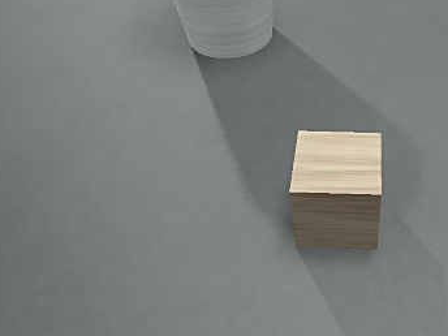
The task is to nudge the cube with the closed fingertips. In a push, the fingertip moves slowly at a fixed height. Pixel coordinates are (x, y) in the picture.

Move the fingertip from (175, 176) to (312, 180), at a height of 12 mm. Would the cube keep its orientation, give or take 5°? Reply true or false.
false
